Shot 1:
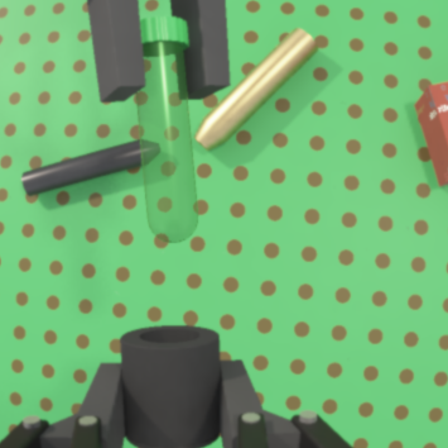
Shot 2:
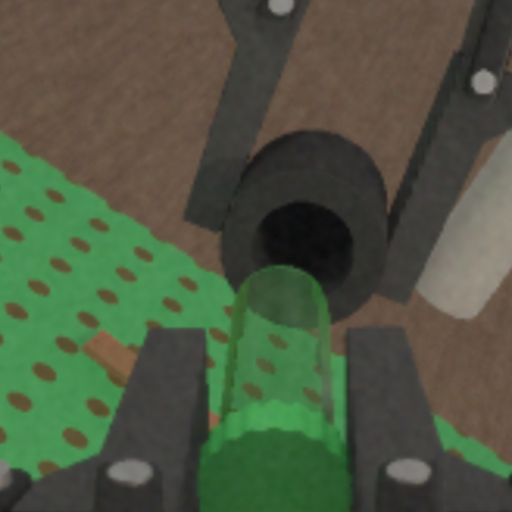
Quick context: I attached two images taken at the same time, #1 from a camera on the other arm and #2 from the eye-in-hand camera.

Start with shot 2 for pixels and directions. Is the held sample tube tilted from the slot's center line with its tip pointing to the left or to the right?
left
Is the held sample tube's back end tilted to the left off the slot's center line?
no
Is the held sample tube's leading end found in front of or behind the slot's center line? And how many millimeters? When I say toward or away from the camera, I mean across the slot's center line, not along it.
in front, 1.1 mm
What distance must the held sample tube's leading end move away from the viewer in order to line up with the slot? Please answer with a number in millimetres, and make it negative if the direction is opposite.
1.1
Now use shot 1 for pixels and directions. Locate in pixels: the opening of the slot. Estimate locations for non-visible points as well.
(169, 335)
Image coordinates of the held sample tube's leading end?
(175, 242)
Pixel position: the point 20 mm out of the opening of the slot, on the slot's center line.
(168, 272)
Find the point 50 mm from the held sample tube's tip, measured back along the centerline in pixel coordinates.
(160, 82)
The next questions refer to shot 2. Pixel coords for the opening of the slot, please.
(303, 251)
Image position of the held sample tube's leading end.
(280, 296)
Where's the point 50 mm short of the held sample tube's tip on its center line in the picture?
(276, 430)
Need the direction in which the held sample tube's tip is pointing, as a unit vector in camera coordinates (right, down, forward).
[0.02, -0.28, 0.96]
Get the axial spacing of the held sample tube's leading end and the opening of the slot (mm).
29.4 mm
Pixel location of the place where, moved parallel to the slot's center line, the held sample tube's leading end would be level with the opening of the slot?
(292, 243)
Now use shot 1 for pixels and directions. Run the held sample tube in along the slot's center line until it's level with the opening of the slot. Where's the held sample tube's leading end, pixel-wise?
(177, 335)
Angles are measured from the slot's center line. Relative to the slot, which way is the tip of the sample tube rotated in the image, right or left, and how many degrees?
Right, 4 degrees
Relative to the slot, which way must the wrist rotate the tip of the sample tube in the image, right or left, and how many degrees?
Left, 4 degrees
